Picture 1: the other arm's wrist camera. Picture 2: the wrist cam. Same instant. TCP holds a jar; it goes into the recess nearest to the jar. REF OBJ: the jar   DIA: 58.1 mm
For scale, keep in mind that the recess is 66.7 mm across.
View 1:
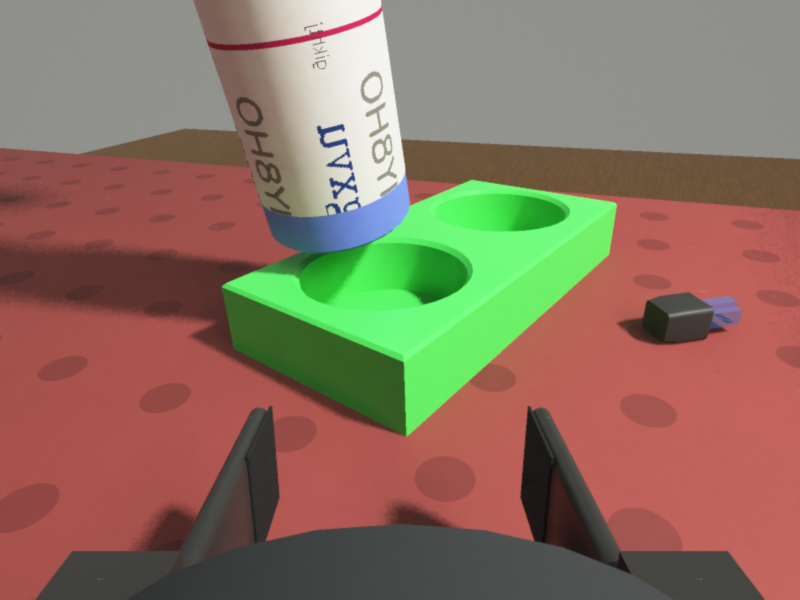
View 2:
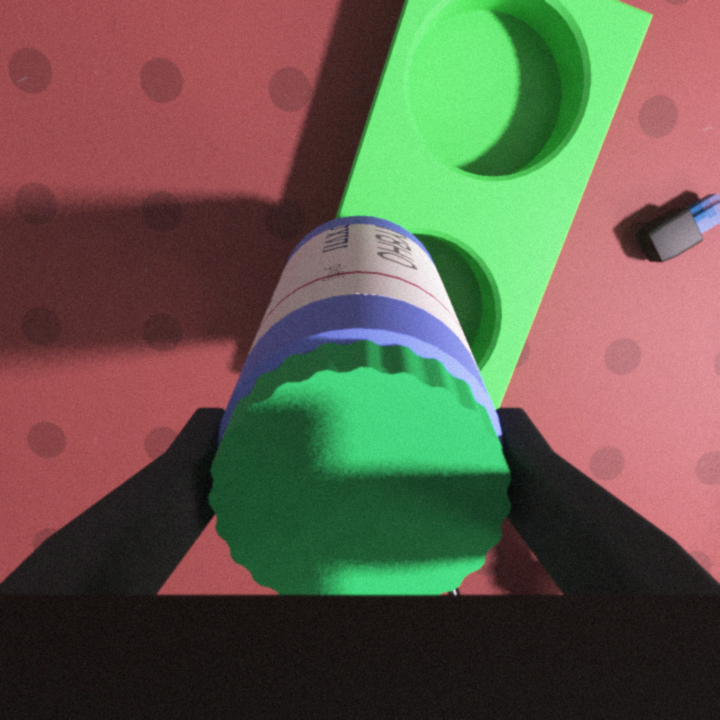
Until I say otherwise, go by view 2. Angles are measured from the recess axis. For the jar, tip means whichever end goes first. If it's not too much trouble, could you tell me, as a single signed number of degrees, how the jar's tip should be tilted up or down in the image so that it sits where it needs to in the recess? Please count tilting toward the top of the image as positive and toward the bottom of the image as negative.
-12°

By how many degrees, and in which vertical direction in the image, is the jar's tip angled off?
12° up

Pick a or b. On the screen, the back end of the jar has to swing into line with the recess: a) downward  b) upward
b

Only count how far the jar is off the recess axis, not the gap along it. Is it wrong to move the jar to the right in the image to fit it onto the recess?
No

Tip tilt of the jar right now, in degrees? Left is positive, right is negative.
-2°

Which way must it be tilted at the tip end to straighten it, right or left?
left

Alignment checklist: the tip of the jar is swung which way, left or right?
right

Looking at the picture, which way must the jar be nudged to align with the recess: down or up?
Down

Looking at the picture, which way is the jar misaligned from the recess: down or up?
Up
